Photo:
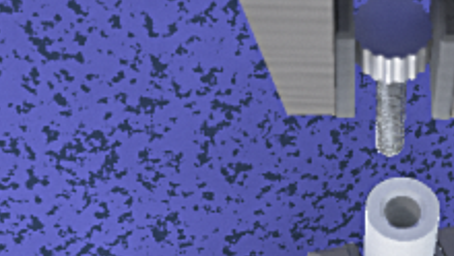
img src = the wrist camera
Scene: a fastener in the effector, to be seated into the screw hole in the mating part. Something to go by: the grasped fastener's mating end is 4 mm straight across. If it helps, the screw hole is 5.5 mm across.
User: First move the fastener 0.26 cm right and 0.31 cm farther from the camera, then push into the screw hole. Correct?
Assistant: Not yet. That move goes the wrong way. Shift the fastener 0.26 cm right and 0.31 cm closer to the camera. Then push it straight in.

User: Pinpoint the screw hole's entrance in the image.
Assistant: (402,209)

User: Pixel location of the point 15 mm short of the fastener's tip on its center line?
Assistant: (391,67)

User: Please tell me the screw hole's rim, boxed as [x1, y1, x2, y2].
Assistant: [384, 193, 421, 225]

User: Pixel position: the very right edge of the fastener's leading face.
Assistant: (404,145)

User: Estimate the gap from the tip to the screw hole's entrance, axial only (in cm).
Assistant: 1.05

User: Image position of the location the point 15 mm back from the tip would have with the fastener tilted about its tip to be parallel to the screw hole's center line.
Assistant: (394,67)

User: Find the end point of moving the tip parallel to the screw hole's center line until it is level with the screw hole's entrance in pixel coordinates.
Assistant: (386,189)
